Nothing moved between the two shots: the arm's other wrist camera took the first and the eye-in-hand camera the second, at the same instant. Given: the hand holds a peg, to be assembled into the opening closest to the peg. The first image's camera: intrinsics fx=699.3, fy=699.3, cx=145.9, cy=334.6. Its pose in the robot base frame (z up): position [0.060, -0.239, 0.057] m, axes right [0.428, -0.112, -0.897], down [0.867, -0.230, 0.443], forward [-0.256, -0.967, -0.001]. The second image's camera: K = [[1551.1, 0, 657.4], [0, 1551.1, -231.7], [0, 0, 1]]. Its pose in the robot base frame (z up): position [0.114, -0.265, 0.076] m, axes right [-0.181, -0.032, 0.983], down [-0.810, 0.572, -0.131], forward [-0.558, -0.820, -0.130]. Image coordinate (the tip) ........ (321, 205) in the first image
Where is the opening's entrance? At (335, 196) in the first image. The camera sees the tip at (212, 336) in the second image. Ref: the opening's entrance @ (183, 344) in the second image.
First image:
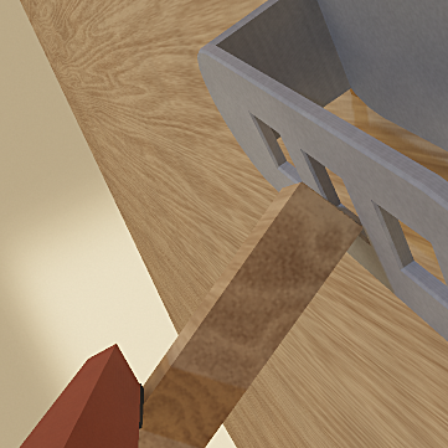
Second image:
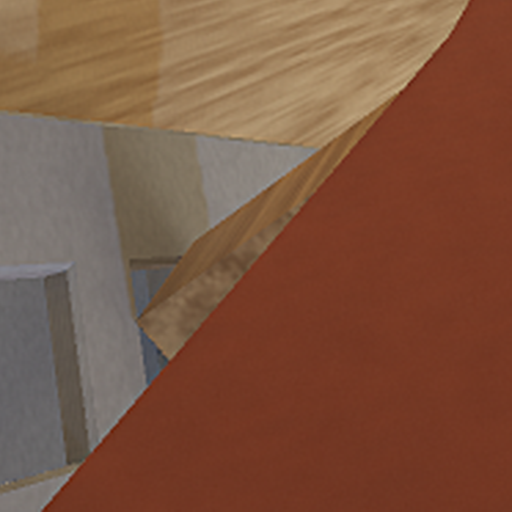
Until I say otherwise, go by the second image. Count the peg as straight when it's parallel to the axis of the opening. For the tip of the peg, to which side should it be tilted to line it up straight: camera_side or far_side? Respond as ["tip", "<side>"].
["tip", "camera_side"]
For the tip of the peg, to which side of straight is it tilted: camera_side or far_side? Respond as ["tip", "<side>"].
["tip", "far_side"]
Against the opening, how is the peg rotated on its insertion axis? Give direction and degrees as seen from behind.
Anticlockwise 28°
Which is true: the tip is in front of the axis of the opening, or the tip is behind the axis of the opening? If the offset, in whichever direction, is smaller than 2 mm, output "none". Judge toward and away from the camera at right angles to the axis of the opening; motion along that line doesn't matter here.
none
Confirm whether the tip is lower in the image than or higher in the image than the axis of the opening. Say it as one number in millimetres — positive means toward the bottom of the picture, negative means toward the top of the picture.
0.0
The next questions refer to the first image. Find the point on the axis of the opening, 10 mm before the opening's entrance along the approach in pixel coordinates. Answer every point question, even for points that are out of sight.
(271, 240)
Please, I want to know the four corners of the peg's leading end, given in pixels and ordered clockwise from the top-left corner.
(282, 186), (301, 180), (364, 226), (339, 228)
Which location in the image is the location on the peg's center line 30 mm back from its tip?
(190, 390)
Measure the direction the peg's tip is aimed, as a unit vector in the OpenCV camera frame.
[0.57, -0.82, -0.09]
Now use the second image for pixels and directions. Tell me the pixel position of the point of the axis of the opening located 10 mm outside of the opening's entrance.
(324, 305)
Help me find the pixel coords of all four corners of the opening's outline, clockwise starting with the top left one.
(132, 265), (205, 260), (230, 419), (157, 440)
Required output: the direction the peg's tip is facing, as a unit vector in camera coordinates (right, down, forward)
[-0.78, 0.59, 0.19]
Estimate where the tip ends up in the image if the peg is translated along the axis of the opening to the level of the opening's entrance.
(183, 344)
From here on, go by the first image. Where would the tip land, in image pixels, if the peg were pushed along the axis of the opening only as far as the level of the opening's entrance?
(335, 196)
